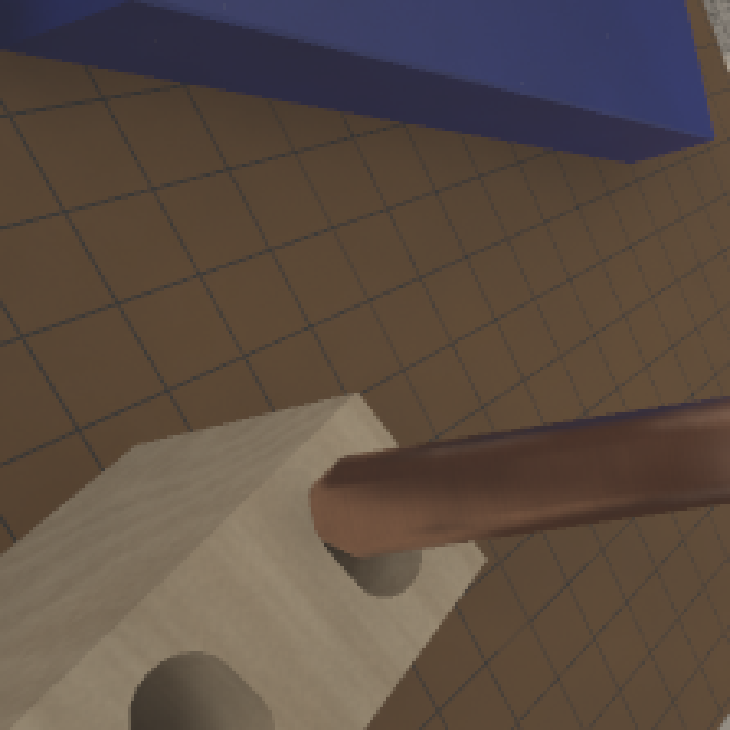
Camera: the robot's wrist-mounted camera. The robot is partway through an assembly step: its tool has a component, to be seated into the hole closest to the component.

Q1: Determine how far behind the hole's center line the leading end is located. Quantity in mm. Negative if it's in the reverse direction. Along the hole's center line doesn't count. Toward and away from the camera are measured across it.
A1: -7

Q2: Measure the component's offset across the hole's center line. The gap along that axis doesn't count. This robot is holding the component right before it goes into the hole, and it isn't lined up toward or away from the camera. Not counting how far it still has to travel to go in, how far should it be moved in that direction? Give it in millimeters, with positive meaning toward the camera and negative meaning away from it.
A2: -7 mm

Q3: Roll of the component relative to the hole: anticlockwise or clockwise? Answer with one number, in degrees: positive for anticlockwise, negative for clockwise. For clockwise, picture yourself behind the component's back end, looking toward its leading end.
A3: -28

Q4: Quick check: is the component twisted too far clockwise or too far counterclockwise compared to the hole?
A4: clockwise

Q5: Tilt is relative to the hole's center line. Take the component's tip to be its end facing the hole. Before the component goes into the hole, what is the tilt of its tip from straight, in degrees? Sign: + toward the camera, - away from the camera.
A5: +11°

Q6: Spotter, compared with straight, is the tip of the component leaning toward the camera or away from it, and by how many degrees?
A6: Toward the camera, 11°

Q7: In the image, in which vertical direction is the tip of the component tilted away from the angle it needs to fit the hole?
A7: Up

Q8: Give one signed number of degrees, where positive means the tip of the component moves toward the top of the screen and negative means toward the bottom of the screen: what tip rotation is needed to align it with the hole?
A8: -3

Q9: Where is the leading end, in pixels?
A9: (324,511)

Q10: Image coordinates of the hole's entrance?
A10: (372,535)

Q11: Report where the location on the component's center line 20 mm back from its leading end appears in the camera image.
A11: (490,486)

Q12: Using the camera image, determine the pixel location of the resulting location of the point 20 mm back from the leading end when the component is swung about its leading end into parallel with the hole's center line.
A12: (467,481)

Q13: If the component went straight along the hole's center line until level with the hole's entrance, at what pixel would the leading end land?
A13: (314,513)
